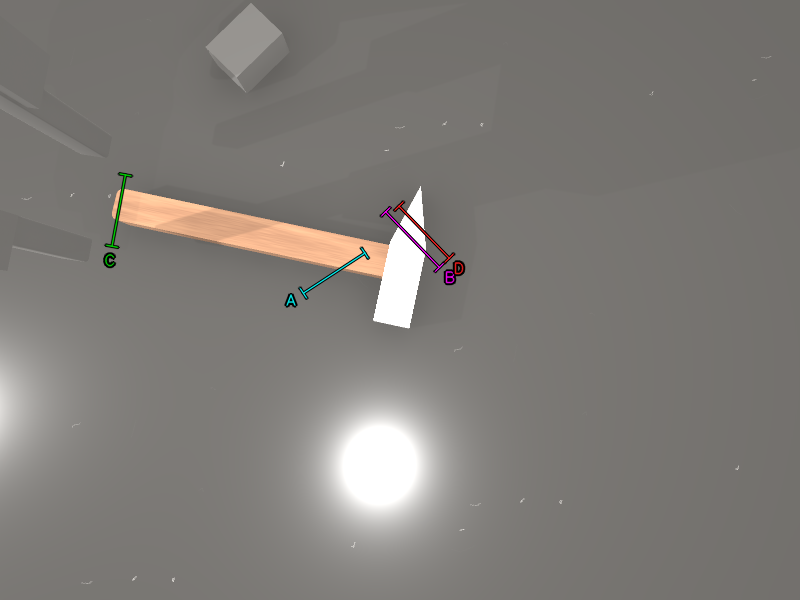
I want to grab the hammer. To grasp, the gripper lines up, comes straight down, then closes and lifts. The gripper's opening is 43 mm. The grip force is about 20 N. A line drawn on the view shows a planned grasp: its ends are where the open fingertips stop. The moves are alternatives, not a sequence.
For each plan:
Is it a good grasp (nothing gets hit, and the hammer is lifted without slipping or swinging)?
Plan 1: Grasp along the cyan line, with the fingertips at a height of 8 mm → No
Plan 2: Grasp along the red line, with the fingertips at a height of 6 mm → Yes
